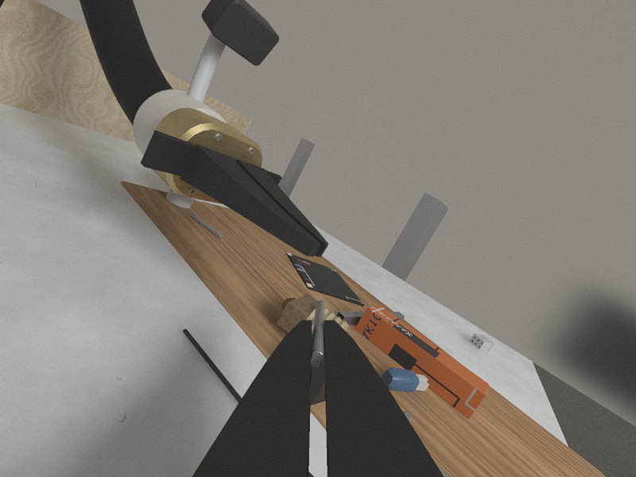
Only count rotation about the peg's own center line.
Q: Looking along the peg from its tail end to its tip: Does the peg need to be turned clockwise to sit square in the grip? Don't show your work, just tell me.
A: No
